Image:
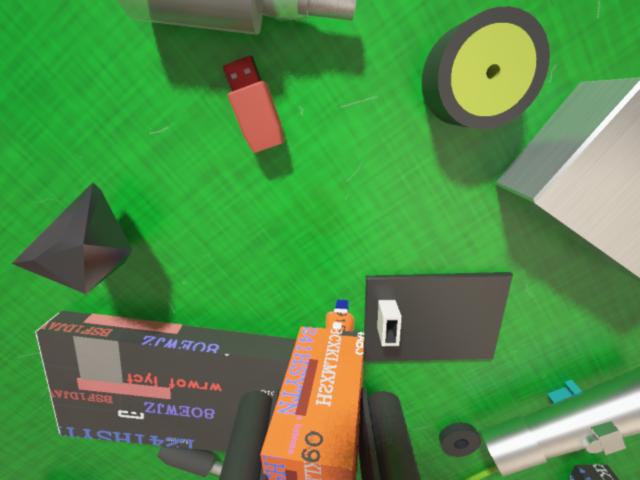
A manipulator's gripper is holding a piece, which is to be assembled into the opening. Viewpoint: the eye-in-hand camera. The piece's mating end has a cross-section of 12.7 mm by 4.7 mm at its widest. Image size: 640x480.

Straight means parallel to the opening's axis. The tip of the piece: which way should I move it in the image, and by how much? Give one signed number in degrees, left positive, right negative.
10°
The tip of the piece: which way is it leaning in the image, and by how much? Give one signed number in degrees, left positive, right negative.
-10°
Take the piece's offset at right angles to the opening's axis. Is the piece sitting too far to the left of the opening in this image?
Yes
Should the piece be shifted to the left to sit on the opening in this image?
No
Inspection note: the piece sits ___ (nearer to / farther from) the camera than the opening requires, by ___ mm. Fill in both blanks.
Nearer to, 19.6 mm
